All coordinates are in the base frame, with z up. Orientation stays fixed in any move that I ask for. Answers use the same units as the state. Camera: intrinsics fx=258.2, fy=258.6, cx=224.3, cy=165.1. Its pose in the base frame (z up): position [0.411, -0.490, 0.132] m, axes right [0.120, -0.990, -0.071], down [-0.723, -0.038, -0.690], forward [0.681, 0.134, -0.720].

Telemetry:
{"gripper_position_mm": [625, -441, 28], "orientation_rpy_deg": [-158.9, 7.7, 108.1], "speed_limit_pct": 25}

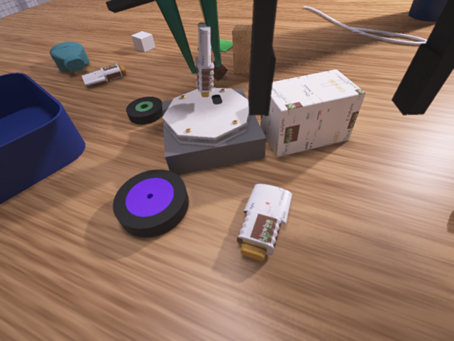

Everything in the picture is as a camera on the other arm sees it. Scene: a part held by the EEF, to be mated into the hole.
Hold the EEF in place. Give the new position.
[625, -441, 28]
